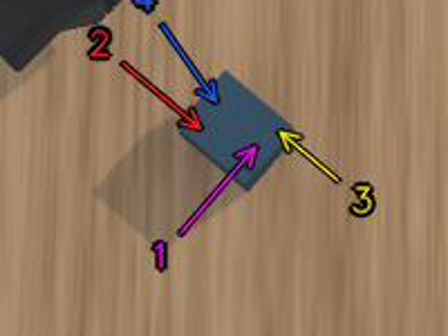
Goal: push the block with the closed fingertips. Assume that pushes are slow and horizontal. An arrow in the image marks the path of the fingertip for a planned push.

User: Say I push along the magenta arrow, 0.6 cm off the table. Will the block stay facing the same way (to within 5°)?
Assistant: No
